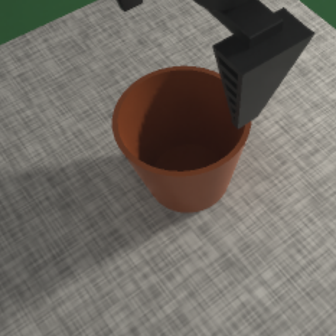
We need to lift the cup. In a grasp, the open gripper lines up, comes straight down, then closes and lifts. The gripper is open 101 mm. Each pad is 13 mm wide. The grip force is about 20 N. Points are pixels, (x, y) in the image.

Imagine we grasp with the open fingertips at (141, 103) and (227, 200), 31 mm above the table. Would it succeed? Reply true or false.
true
